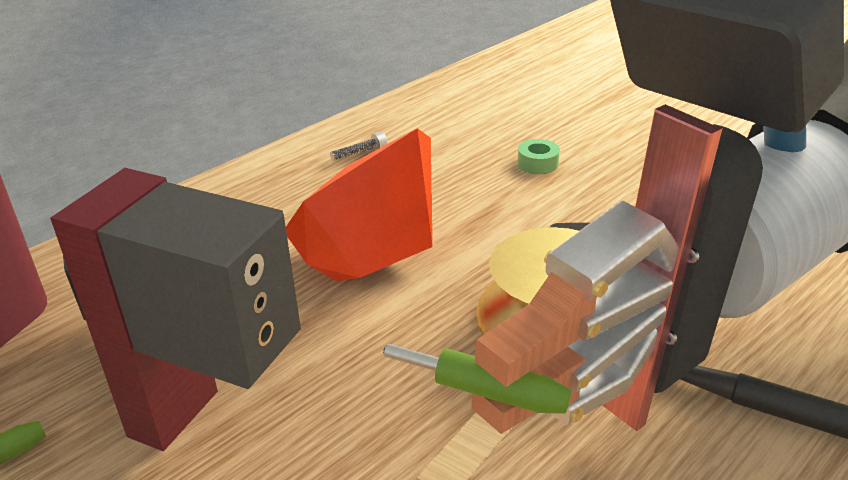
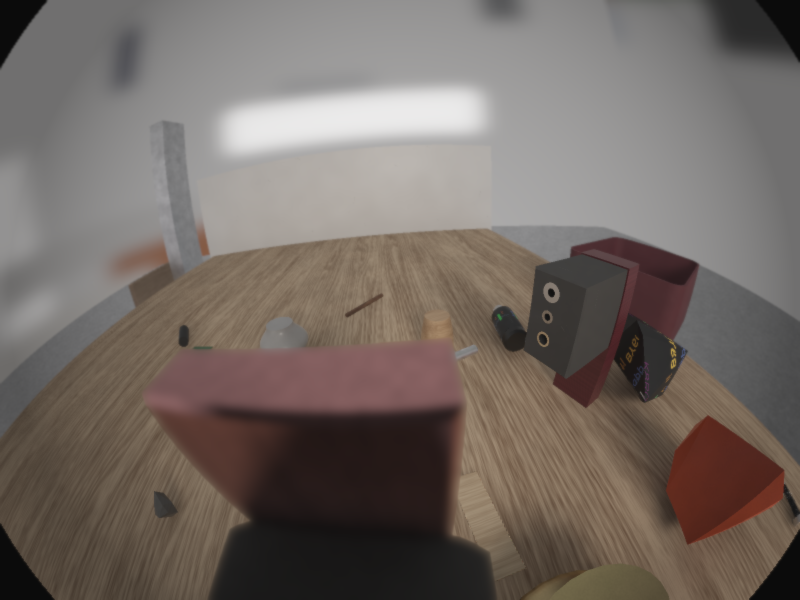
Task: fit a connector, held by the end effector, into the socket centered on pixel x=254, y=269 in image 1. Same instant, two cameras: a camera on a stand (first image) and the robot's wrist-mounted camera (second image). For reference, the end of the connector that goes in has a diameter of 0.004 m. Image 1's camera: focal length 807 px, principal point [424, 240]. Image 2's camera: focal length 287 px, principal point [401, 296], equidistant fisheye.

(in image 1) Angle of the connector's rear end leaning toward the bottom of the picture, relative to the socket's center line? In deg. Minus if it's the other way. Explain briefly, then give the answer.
Tip at [385, 349]
50 mm back along its center line: [549, 396]
If it were straight, that would be at [548, 398]
The difference has a component of 2.6 px toward the top of the picture
At about 3.69 px/mm, that's 2.6 / 3.69 = 0.7 mm
Its rear end leans asin(0.7 / 50) = 1° that way, so its tip points toward the bottom of the picture
Answer: -1
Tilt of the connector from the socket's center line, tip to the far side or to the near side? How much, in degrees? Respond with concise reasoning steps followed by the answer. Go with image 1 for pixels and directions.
Tip at [385, 349]
50 mm back along its center line: [549, 396]
If it were straight, that would be at [548, 398]
The difference has a component of 0.6 px to the far side
At about 0.62 px/mm, that's 0.6 / 0.62 = 1.0 mm
Its rear end leans asin(1.0 / 50) = 1° that way, so its tip points to the near side
Answer: Near side, 1 deg
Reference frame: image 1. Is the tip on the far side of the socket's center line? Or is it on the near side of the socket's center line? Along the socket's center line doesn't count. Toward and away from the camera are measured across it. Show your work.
Image 1: tip at [385, 349], socket at [254, 269]
Image 2: tip at [475, 348], socket at [551, 292]
Let g be the gap along the axis, d the offset away from image 1's camera, and s the offset downward in image 1
s ≈ 12.0 mm
In image 1 it looks 43.0 mm out along the axis: 0.85 g + 0.53 d - 0.01 s = 43.0
In image 2 it looks 11.5 mm across the axis (down is positive): 0.99 d + 0.17 s = 11.5
Solving: g = 44.8 mm, d = 9.6 mm
Answer: Far side
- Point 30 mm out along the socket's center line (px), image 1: [339, 293]
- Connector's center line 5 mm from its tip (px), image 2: [466, 352]
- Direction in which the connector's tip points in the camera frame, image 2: [0.89, -0.23, 0.39]
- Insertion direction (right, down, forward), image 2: [0.90, -0.22, 0.37]
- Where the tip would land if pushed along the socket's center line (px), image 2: [544, 319]
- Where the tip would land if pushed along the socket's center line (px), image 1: [258, 311]
